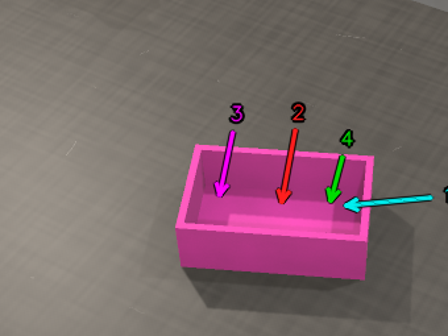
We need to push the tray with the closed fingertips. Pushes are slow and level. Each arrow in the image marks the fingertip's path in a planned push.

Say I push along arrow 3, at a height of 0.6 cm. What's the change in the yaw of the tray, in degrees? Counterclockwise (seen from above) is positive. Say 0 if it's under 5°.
13
